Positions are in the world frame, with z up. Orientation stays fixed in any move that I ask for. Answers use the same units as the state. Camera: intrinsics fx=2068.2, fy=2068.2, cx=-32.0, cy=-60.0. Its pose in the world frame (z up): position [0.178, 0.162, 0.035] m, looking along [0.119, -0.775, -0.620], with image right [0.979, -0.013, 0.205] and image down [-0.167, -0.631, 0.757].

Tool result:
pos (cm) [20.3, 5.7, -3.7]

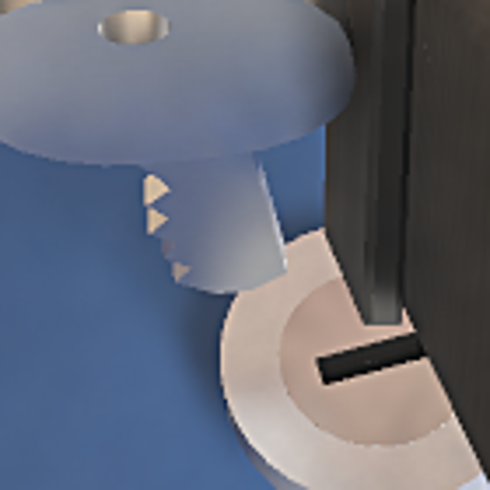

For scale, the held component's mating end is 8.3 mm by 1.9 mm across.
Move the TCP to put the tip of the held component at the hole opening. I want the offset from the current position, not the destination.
[1.1, -0.9, 0.4]
